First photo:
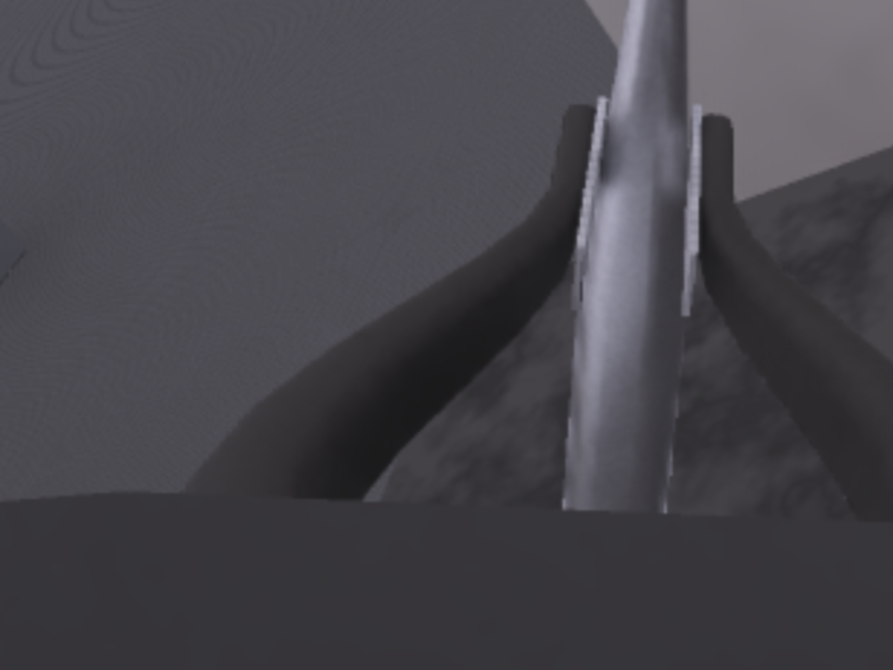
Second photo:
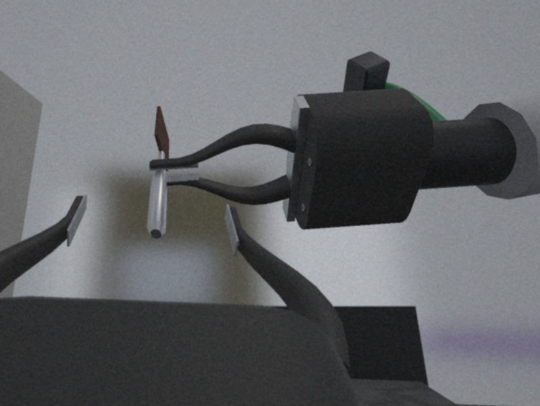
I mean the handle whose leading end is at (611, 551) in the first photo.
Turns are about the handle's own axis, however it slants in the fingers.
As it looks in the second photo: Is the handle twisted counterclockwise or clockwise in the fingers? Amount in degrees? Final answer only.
7° counterclockwise
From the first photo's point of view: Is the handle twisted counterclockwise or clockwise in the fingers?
Clockwise
